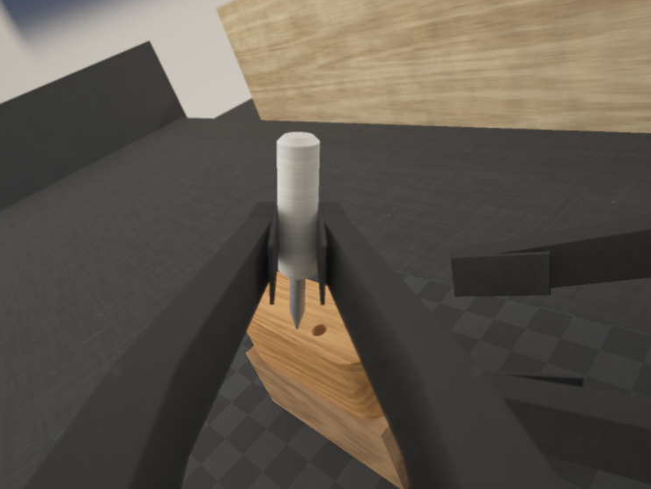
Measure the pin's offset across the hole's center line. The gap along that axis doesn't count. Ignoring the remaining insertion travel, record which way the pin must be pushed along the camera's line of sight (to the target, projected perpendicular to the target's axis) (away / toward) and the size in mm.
Away, 2.5 mm
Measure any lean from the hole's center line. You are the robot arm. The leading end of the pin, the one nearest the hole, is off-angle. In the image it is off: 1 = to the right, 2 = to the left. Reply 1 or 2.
2
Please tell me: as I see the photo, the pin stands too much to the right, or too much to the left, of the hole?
Too much to the left
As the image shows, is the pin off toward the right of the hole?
No
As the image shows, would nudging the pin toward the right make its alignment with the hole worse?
No
